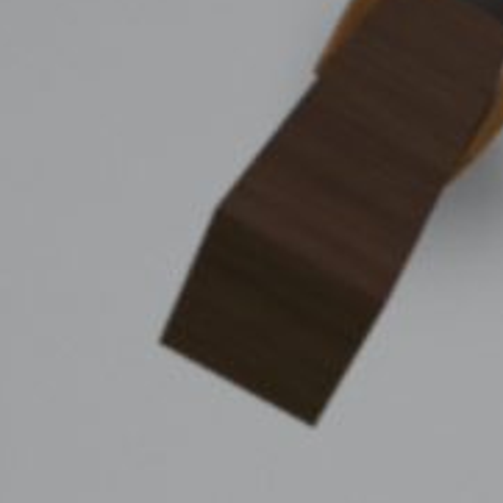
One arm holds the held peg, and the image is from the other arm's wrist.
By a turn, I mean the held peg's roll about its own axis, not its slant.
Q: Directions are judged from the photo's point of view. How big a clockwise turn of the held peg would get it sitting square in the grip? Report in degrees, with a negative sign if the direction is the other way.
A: 12
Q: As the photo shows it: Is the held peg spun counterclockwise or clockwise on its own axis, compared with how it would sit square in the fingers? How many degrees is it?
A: counterclockwise, 12 degrees
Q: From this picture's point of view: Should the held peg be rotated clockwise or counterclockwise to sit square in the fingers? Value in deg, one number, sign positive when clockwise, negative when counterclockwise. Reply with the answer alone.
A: 12
